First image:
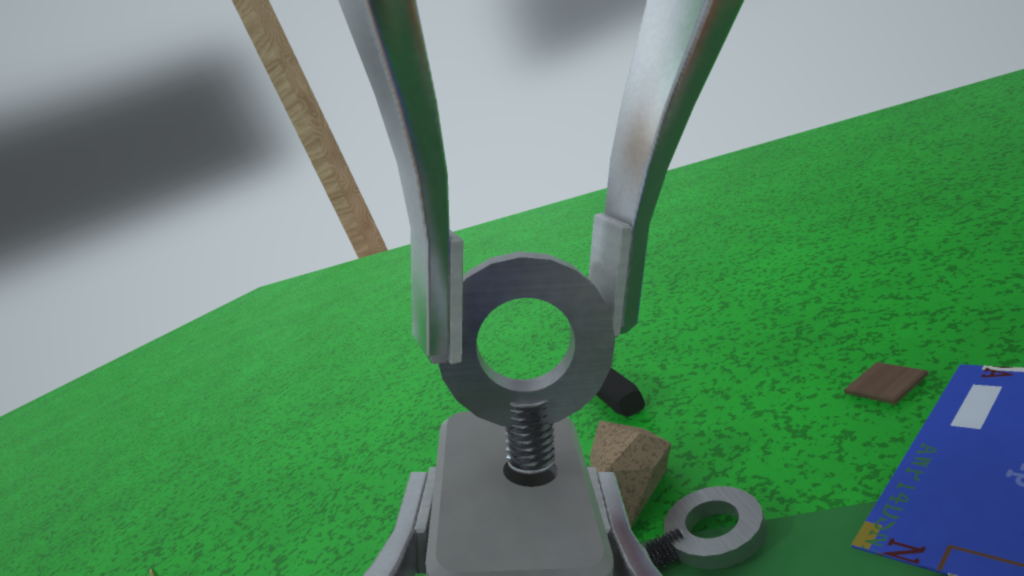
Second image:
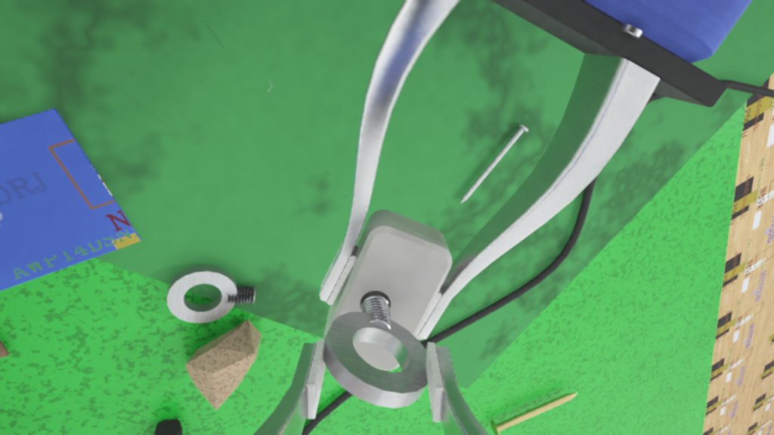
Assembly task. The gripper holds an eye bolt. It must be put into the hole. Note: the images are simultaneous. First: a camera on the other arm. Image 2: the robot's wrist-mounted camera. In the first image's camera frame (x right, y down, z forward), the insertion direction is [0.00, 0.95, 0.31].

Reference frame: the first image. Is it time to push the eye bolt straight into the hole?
No. Tilt the eye bolt's back end 3.6° right and 3.5° towards the camera, pivoting on its tip. Then push it straight in.
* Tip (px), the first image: (531, 462)
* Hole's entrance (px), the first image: (530, 469)
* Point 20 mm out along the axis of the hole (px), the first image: (531, 357)
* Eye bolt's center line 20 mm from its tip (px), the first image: (524, 345)
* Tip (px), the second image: (375, 306)
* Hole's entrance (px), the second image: (375, 304)
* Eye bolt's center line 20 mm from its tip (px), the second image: (377, 353)
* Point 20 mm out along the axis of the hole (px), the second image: (375, 345)
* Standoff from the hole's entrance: 1.7 mm
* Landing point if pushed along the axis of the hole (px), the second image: (375, 303)
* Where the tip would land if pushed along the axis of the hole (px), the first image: (531, 471)
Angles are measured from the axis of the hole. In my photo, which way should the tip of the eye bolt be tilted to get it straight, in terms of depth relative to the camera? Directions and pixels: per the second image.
Away from the camera
